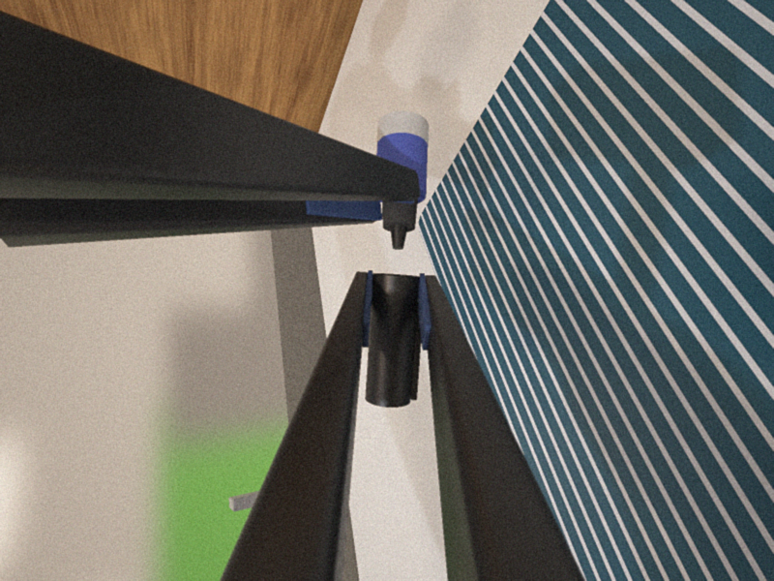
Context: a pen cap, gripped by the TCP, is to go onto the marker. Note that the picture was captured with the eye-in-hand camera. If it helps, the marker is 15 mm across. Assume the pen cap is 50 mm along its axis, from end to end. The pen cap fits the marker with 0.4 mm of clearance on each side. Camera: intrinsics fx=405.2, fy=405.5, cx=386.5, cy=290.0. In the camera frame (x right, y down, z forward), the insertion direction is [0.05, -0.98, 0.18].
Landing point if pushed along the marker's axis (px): (397, 246)
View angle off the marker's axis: 74 deg
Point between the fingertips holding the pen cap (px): (395, 282)
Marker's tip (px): (397, 248)
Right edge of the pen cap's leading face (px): (419, 276)
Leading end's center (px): (396, 274)
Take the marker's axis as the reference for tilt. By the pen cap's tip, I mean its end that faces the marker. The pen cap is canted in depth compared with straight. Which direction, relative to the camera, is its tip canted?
Toward the camera
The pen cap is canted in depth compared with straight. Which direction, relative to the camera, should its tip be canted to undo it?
Away from the camera
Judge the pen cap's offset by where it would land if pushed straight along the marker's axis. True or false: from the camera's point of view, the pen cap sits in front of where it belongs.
True
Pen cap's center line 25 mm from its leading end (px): (392, 337)
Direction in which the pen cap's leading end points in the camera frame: [0.07, -1.00, -0.07]
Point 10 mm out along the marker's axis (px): (396, 272)
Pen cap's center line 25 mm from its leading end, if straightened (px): (393, 338)
